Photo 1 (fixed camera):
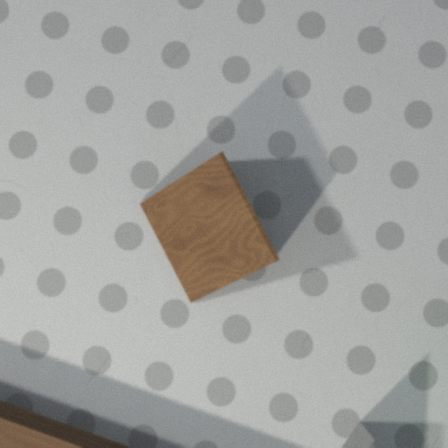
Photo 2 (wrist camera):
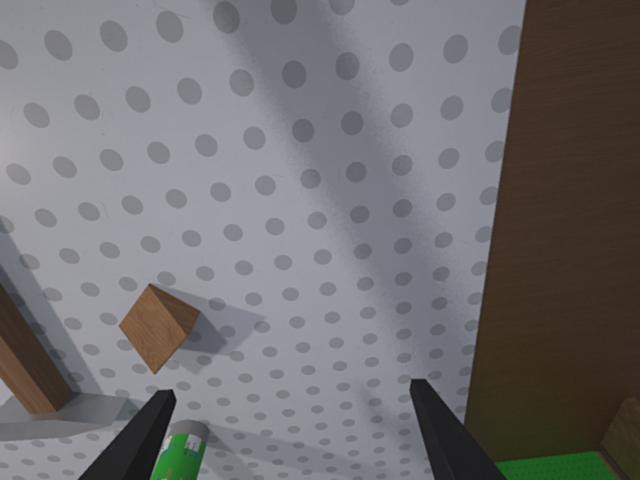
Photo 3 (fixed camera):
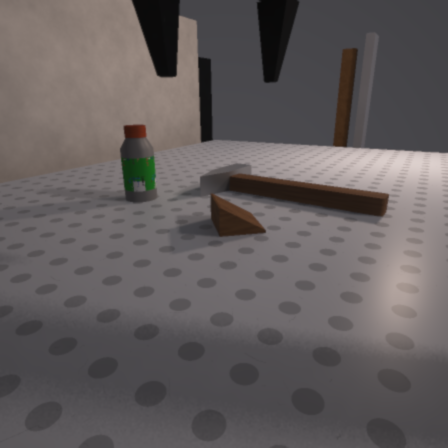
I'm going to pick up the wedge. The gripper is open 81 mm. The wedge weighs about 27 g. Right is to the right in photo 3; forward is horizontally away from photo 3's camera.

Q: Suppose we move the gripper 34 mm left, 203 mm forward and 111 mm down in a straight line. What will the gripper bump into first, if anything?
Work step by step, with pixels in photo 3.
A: Path of the gripper's tip: (228, 80) to (198, 190)
Height above the table: 138 mm to 26 mm
Nothing is in the way.
Answer: Nothing
